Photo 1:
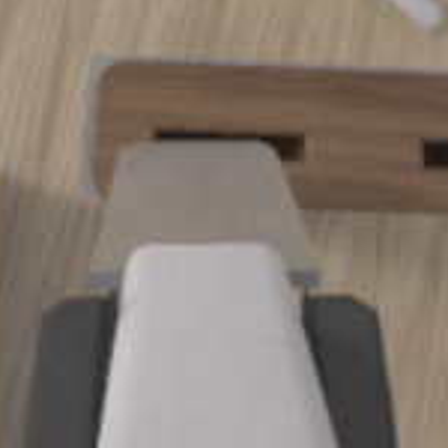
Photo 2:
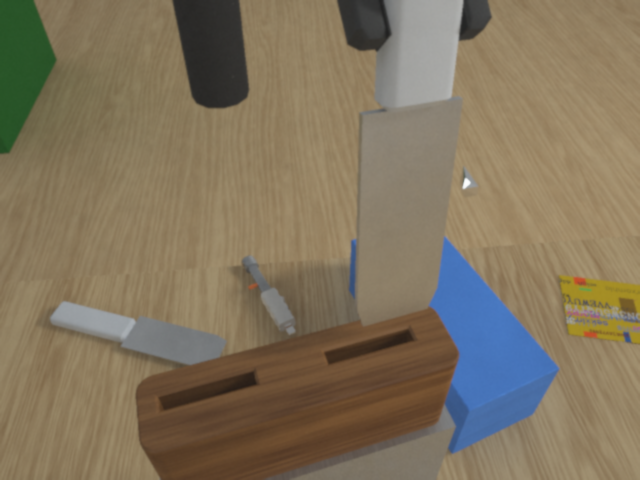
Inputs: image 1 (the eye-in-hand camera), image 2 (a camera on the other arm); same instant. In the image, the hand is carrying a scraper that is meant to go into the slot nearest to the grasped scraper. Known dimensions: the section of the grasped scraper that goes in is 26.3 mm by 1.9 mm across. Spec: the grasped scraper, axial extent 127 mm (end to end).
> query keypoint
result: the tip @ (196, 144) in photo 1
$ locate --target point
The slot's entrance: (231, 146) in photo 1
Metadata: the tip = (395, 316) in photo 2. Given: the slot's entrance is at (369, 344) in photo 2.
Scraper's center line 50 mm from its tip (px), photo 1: (202, 232)
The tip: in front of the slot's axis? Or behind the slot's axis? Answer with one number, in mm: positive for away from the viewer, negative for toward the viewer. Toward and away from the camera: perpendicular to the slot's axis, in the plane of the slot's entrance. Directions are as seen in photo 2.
3.1
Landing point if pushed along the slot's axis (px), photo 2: (391, 339)
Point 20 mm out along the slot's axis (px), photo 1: (243, 150)
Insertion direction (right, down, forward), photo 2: [0.01, 0.70, 0.72]
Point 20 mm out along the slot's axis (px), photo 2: (373, 306)
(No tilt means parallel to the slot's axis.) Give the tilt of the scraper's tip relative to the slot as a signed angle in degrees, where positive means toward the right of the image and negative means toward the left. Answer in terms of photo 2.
+2°
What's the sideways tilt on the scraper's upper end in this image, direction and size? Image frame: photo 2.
Left, 2°
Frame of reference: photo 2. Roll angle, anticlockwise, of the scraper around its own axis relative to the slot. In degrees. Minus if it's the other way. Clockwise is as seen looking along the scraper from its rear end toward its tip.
3
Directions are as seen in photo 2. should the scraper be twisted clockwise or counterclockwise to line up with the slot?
clockwise
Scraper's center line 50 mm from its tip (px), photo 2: (406, 170)
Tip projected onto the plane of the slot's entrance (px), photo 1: (192, 142)
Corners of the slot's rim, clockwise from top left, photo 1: (155, 129), (307, 135), (307, 163), (153, 156)
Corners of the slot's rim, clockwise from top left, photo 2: (323, 350), (408, 327), (414, 339), (328, 363)
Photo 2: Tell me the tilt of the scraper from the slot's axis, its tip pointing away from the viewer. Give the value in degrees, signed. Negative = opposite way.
-11
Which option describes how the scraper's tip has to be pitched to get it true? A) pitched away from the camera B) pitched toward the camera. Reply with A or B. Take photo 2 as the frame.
A
